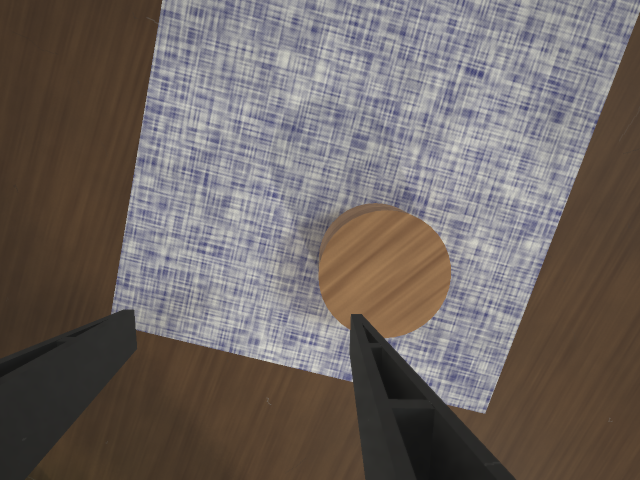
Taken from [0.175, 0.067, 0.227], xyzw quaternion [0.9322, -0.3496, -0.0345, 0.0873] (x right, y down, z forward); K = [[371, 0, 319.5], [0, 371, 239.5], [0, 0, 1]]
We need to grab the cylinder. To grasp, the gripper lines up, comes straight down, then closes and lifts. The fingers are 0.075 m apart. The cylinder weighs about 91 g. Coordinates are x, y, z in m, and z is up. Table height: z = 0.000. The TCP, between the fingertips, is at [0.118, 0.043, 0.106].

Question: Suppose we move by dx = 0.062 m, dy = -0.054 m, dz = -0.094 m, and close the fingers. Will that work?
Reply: No.
